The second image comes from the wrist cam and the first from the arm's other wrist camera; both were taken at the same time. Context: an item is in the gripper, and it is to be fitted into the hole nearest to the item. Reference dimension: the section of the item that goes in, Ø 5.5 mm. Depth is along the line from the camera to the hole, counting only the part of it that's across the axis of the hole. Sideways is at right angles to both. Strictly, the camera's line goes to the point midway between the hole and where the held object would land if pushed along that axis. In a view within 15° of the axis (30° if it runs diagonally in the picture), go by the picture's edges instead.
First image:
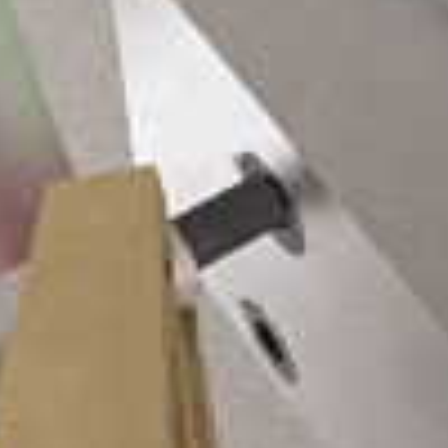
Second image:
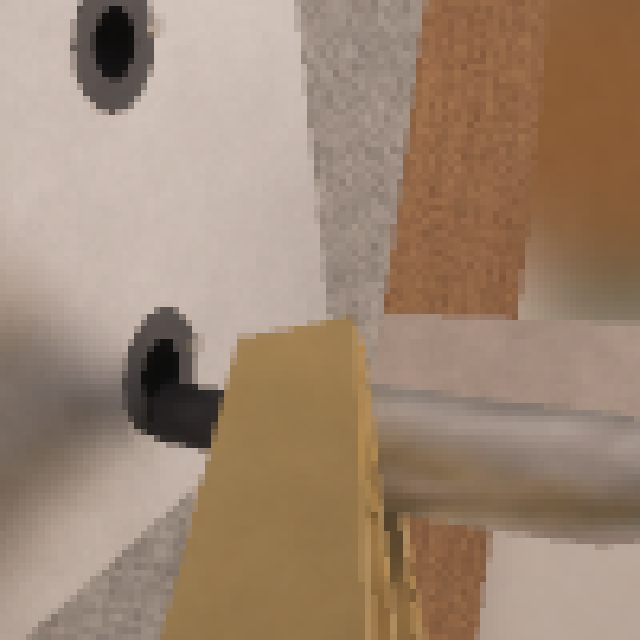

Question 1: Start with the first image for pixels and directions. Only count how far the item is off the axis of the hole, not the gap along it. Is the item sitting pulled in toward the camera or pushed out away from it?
Pulled in toward the camera, 3.4 mm.
